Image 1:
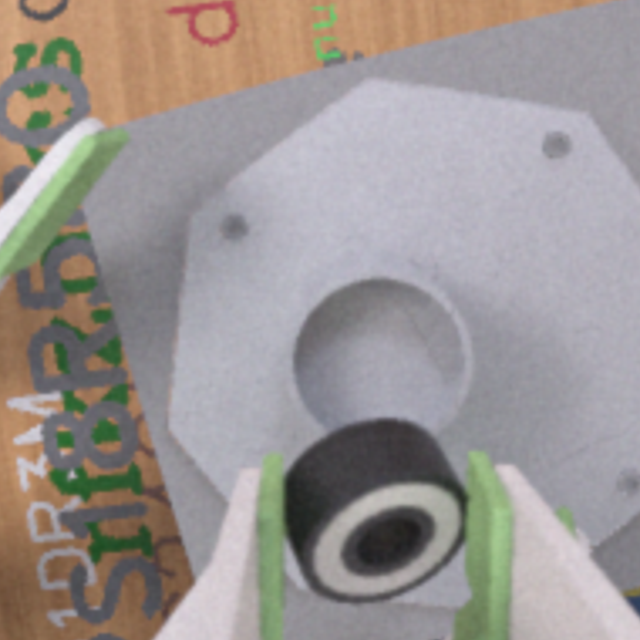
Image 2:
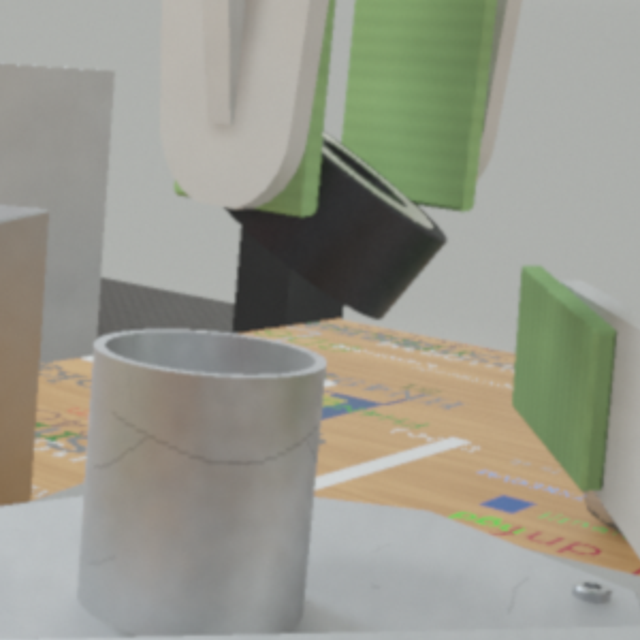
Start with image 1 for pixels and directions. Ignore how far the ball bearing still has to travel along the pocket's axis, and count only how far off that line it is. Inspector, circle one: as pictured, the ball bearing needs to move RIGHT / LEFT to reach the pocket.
Right

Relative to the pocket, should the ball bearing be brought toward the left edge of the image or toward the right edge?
It should be brought toward the right edge.

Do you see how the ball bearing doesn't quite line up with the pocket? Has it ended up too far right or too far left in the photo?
It's ended up too far left.

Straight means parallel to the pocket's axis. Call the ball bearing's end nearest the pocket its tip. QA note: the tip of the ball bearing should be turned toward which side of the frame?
Right

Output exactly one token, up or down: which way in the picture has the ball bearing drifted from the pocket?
down

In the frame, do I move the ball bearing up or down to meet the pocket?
up

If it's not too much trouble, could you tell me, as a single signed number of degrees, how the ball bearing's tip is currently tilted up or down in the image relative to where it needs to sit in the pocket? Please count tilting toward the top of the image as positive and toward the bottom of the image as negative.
+27.3°

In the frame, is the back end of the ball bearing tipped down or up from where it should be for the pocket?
down

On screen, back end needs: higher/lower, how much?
Higher, 27.3°
